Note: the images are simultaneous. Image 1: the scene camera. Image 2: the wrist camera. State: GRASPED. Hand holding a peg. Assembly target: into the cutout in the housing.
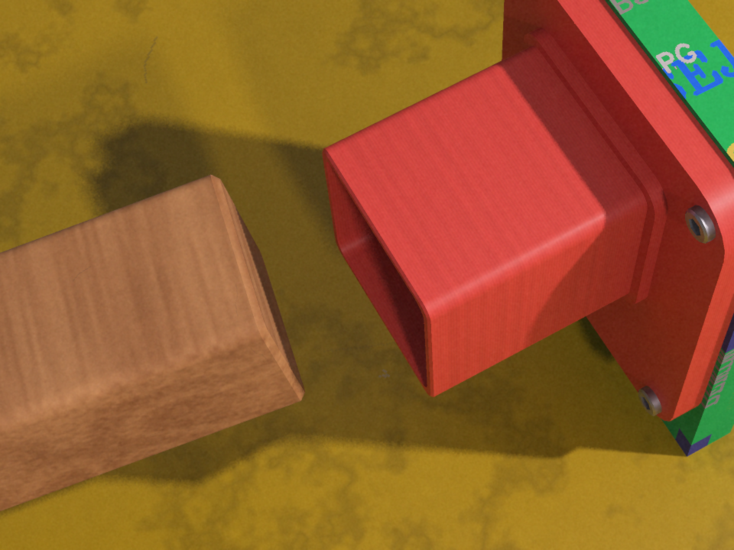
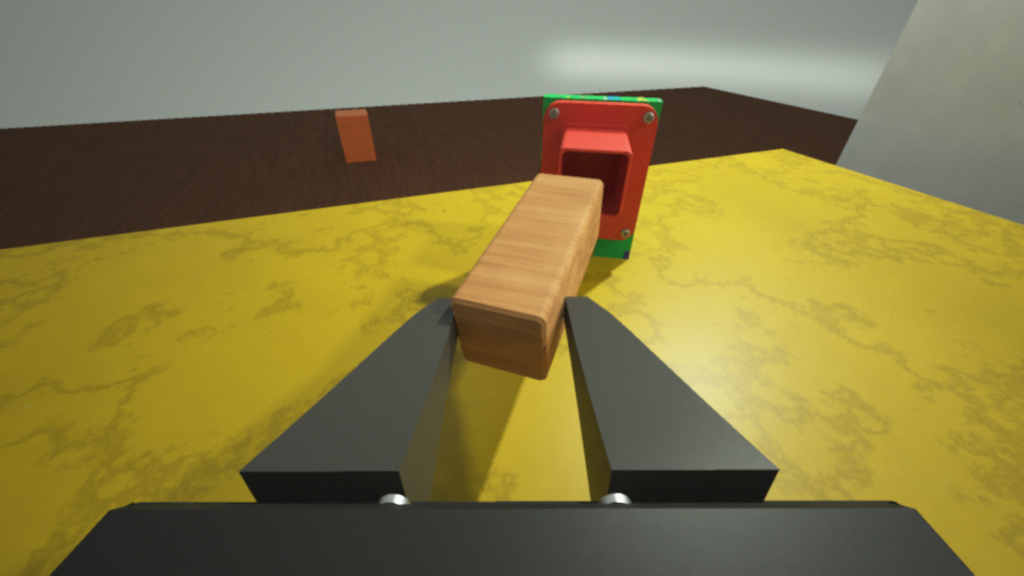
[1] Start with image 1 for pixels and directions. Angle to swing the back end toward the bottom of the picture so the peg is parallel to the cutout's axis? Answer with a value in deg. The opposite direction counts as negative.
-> 7

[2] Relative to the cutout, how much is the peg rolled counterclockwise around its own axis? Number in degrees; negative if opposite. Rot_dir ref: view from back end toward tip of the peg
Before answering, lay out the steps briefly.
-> Across its tip, its midline runs from (240, 216) to (287, 362)
Matched to the cutout, that would run from (240, 214) to (287, 364)
So it's rolled about 3° counterclockwise
Answer: 3

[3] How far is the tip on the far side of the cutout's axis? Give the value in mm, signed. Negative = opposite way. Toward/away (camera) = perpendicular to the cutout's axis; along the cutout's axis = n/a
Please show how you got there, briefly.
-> Image 1: tip at (263, 287), cutout at (377, 277)
Image 2: tip at (568, 205), cutout at (591, 184)
Let g be the gap along the axis, d the offset away from image 1's camera, and s the offset downward in image 1
s ≈ -6.7 mm
In image 1 it looks 16.9 mm out along the axis: 0.98 g + 0.18 d = 16.9
In image 2 it looks 8.9 mm out along the axis: 0.35 g + 0.79 d + 0.5 s = 8.9
Solving: g = 15.7 mm, d = 8.6 mm
Answer: 8.6

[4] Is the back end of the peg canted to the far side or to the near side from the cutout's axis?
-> Far side

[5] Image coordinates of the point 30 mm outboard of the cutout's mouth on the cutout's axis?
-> (205, 365)

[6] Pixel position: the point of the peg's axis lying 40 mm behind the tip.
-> (29, 374)

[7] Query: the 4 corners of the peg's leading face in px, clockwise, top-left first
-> (218, 175), (261, 253), (306, 395), (265, 326)

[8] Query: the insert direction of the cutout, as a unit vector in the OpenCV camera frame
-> [0.88, -0.45, 0.17]

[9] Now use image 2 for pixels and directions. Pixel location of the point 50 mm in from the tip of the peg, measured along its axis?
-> (534, 273)

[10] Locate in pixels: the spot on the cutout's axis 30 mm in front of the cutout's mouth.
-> (591, 210)

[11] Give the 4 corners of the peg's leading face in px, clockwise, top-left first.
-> (538, 174), (601, 181), (596, 235), (539, 227)

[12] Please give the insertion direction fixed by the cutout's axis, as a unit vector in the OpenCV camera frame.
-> [0.17, -0.58, 0.80]

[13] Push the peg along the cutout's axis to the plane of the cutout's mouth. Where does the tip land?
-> (569, 192)

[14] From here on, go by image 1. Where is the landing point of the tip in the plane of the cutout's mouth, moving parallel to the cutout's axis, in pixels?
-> (349, 243)
